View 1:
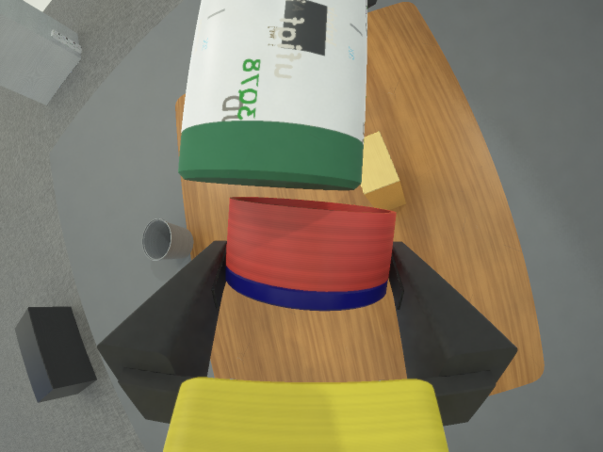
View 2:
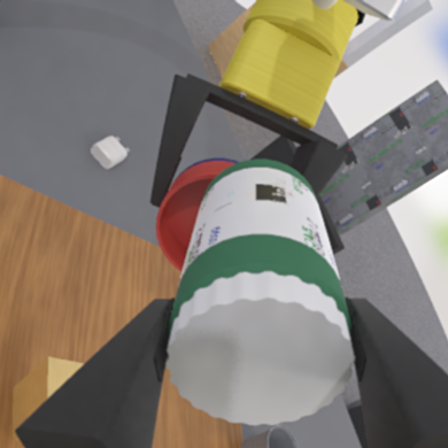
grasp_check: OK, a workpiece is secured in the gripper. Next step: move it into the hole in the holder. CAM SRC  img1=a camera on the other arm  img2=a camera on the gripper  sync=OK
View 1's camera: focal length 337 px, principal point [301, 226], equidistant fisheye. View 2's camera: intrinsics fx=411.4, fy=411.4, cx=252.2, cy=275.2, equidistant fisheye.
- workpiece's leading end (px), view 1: [269, 184]
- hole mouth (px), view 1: [313, 203]
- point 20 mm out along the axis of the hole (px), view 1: [317, 154]
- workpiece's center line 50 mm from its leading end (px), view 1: [280, 45]
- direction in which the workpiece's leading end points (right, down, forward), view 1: [-0.07, 0.99, 0.08]
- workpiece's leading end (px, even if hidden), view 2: [259, 212]
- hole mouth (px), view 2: [214, 232]
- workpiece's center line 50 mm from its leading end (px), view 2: [259, 265]
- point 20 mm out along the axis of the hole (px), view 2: [211, 249]
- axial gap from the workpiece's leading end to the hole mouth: 6.3 mm
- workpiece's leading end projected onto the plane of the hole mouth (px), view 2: [259, 208]
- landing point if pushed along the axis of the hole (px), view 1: [267, 203]
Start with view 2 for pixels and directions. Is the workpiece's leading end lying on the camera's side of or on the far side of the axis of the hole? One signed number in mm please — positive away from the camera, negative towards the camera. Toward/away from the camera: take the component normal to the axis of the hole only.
-17.1
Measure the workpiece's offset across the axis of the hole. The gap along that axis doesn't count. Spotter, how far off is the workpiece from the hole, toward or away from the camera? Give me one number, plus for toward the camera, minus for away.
+17.1 mm
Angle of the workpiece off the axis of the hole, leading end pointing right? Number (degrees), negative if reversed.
0
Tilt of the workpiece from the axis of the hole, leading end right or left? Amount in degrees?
0 degrees
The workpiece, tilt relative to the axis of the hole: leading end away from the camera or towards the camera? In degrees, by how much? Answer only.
towards, 2 degrees
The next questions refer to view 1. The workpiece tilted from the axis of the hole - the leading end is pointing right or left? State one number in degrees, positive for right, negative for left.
1
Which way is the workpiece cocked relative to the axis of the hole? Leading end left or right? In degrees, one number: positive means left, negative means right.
-1
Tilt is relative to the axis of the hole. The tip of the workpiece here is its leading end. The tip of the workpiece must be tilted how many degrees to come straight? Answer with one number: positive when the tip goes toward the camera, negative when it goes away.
-2°
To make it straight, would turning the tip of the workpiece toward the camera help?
No
